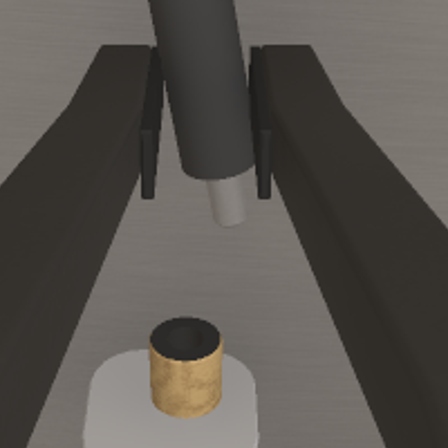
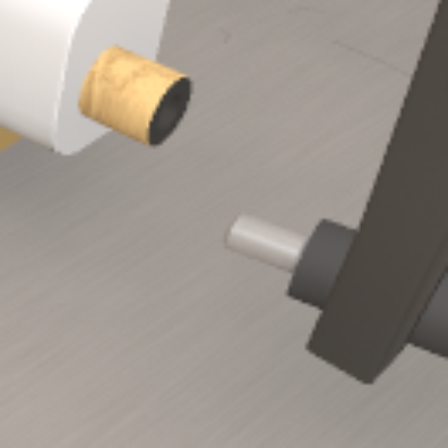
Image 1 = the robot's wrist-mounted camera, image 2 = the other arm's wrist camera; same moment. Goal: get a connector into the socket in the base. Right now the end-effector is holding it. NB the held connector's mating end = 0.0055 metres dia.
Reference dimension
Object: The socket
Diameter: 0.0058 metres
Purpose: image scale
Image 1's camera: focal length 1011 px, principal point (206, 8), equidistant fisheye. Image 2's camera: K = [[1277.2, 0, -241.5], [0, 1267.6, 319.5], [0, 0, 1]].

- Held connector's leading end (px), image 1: (231, 220)
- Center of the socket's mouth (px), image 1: (185, 338)
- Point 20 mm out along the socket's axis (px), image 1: (184, 233)
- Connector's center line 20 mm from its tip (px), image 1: (210, 107)
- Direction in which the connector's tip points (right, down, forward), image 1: [0.16, 0.92, 0.34]
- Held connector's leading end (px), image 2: (229, 228)
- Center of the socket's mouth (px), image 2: (169, 112)
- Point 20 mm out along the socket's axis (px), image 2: (294, 167)
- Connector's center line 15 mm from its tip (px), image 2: (334, 268)
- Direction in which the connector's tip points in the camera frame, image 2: [-0.80, -0.40, 0.44]
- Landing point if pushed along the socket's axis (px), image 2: (130, 180)
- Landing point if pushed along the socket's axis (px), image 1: (230, 304)
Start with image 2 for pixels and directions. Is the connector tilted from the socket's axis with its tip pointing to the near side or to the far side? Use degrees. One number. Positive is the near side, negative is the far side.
8
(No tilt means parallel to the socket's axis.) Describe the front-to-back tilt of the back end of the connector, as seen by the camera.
Leaning away from the camera
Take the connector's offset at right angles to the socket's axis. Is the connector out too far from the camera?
No
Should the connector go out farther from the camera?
Yes
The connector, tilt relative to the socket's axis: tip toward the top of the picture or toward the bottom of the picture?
Down
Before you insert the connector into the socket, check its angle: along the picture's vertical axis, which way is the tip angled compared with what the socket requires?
Down
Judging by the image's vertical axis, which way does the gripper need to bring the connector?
Up
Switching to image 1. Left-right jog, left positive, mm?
7.1 mm
